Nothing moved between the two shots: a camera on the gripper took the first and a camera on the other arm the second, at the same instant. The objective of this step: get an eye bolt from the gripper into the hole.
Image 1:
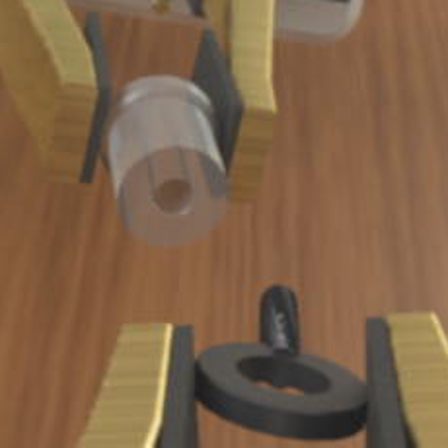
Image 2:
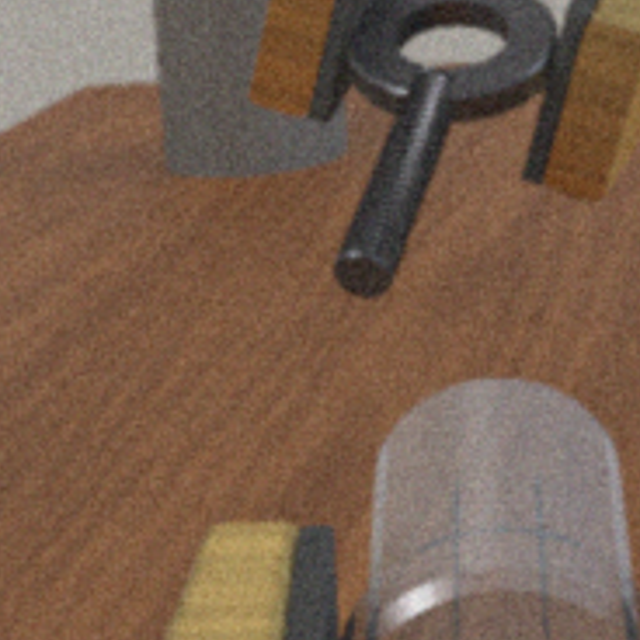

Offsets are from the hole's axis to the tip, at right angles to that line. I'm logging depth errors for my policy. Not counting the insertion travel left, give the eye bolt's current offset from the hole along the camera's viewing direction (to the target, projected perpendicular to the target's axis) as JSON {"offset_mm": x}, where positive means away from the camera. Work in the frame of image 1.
{"offset_mm": 3.7}

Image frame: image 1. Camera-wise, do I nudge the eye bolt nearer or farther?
nearer

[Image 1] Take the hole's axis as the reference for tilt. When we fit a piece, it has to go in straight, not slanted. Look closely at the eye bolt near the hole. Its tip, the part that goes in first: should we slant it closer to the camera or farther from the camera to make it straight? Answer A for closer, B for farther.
A

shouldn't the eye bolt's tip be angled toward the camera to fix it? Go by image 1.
yes

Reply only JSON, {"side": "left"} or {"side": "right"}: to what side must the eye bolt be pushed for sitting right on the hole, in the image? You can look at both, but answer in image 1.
{"side": "left"}

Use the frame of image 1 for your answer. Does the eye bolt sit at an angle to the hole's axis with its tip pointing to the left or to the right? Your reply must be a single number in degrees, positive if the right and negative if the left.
5.8

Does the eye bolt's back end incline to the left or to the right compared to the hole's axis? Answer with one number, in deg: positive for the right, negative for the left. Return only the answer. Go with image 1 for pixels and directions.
-5.8

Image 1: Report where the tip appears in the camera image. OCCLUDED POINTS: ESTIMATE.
(278, 302)

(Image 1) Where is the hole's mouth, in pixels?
(173, 197)

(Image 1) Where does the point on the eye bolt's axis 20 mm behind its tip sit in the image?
(280, 352)

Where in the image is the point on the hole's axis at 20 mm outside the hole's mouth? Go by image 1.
(190, 267)

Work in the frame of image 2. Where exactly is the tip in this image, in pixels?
(361, 276)

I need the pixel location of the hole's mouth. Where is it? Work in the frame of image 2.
(497, 486)

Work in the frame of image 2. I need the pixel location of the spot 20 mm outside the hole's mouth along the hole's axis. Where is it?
(494, 339)

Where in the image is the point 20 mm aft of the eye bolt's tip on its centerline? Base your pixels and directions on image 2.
(422, 123)

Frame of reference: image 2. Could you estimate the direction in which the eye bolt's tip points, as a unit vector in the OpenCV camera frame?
[-0.20, 0.55, -0.81]

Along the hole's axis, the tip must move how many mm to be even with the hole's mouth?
28.6 mm

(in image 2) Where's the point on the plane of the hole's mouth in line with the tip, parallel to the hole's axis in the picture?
(343, 477)

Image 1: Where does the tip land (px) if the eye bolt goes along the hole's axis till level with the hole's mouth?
(242, 198)
